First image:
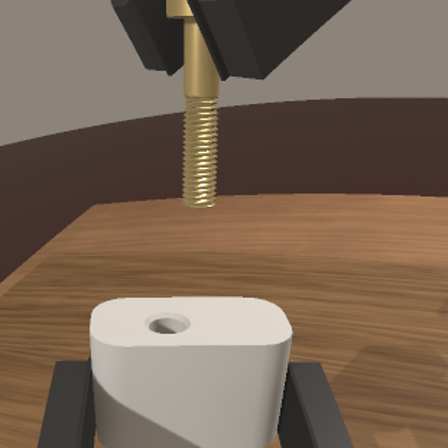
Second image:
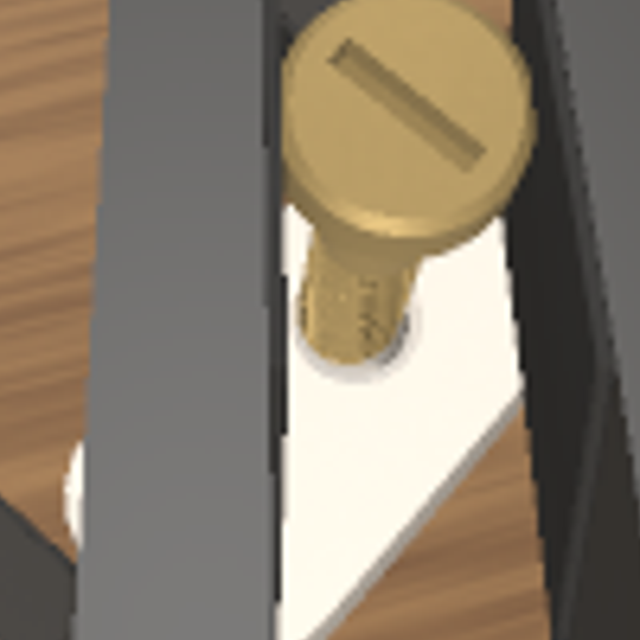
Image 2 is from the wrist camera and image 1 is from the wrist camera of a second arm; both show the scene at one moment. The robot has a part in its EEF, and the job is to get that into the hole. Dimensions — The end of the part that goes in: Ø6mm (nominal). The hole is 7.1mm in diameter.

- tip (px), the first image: (198, 204)
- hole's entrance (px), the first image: (167, 322)
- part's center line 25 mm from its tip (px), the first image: (201, 63)
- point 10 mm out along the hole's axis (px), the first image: (168, 274)
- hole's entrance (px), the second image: (356, 319)
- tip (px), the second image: (347, 315)
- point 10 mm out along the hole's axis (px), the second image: (366, 281)
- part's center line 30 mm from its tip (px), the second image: (392, 158)
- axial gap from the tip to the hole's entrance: 23 mm
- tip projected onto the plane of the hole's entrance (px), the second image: (327, 397)
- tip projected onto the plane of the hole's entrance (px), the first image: (194, 317)
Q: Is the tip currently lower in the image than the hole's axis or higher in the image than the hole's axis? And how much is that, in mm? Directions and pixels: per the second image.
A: lower, 5 mm
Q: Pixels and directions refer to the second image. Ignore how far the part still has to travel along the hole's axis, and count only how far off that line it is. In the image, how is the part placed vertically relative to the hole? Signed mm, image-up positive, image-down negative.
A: -5 mm
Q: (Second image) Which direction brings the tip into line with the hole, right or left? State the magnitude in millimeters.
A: right, 2 mm
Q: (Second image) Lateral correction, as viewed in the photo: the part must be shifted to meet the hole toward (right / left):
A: Right
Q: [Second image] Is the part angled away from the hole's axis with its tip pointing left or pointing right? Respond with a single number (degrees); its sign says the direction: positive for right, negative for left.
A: -1
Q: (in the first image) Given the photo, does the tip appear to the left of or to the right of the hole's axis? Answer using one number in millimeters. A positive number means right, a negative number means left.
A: 5
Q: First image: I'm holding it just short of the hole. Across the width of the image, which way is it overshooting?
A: To the right.
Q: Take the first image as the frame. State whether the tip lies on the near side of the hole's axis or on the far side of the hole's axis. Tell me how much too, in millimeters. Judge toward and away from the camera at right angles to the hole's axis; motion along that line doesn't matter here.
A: far side, 2 mm
